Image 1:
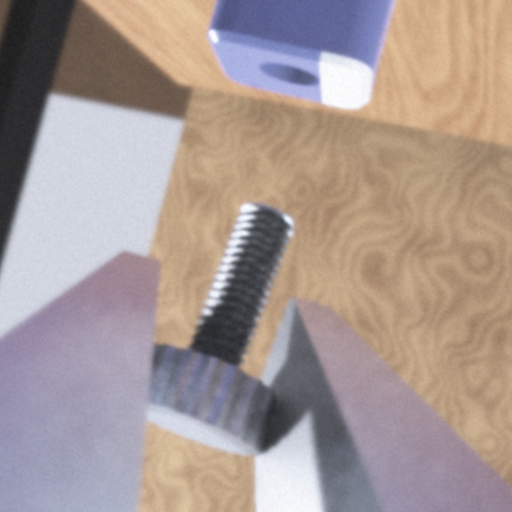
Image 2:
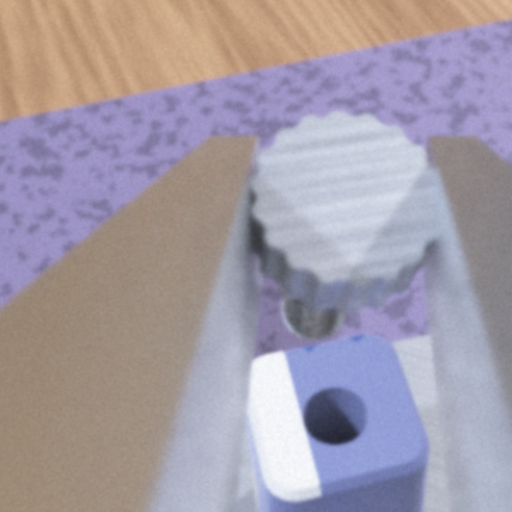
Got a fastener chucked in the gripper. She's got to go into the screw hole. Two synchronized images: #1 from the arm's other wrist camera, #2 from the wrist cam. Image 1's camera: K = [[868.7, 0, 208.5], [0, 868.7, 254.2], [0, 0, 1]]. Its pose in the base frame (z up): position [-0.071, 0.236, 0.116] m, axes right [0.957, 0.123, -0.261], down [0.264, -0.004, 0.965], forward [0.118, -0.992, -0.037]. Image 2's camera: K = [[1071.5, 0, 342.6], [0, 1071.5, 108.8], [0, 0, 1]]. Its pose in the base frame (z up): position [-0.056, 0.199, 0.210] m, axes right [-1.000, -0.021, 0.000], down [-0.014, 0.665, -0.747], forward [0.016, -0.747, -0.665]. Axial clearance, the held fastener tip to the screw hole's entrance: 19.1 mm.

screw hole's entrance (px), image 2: (335, 415)
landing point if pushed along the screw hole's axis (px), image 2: (315, 399)

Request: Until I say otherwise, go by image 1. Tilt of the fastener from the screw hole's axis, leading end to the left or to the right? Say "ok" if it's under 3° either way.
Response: right

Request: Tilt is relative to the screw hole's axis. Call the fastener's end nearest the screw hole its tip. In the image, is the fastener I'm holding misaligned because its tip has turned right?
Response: Yes
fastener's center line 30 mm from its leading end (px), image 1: (191, 420)
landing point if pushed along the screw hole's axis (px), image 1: (304, 83)
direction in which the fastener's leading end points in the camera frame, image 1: [0.35, -0.88, 0.32]
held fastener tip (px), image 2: (312, 310)

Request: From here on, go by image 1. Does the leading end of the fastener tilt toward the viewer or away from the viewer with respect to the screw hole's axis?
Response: away

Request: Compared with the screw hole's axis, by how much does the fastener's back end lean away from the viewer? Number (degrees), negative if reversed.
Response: -17

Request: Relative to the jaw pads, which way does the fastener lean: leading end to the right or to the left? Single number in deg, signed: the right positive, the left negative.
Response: 8
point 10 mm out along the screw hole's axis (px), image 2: (334, 371)
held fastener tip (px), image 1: (268, 216)
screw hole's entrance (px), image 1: (289, 74)
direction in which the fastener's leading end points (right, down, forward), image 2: [-0.14, 0.53, 0.84]
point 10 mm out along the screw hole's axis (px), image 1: (270, 145)

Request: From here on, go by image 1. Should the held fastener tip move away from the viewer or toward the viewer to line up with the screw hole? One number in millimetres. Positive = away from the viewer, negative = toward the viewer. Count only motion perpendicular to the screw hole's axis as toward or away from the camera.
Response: -2.9

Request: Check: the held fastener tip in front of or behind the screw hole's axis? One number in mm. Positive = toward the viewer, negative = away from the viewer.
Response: -2.9
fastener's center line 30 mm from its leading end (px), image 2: (347, 198)

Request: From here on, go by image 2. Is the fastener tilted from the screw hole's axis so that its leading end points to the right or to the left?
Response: left

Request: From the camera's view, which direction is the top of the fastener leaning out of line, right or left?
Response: Right
